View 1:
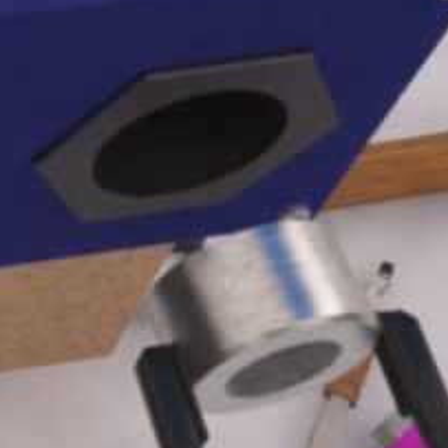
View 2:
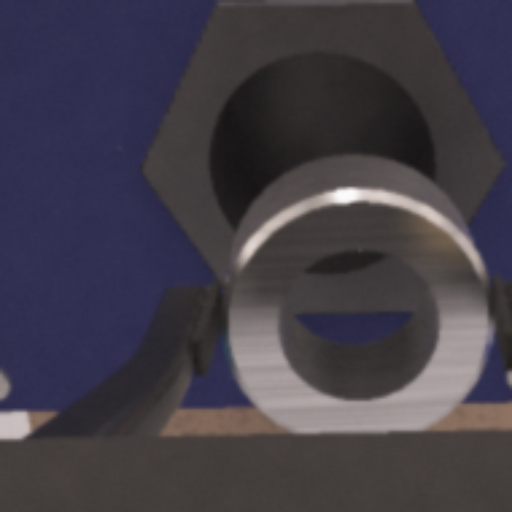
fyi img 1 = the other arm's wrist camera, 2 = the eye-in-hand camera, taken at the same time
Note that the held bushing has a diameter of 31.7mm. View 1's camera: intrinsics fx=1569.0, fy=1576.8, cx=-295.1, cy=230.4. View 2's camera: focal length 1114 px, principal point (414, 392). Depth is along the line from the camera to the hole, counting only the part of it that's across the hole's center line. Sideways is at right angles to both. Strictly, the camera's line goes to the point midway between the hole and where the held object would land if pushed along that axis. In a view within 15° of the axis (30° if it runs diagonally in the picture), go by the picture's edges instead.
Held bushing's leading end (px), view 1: (239, 275)
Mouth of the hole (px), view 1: (188, 146)
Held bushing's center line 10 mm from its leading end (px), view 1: (263, 329)
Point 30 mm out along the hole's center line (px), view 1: (248, 312)
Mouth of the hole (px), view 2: (323, 168)
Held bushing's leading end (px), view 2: (353, 277)
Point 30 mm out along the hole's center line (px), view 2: (310, 242)
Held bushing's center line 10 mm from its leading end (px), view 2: (356, 305)
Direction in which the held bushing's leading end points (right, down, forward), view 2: [-0.09, -0.43, 0.90]
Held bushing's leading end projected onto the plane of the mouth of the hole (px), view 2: (356, 225)
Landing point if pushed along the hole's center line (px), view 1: (200, 169)

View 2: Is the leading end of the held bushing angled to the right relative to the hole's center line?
No

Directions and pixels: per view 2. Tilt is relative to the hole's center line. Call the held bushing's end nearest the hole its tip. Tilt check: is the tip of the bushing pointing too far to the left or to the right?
left

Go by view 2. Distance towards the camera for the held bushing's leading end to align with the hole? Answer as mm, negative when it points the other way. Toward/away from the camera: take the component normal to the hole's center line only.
8

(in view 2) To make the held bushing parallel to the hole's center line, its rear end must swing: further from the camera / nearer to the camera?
Further

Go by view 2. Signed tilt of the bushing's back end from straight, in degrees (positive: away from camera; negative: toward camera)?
-3°

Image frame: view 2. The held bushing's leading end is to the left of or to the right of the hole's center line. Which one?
Right

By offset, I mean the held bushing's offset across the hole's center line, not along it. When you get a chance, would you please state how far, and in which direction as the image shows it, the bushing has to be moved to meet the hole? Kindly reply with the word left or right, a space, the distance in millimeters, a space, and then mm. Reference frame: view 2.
left 6 mm

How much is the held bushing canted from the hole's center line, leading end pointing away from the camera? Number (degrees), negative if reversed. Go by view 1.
1
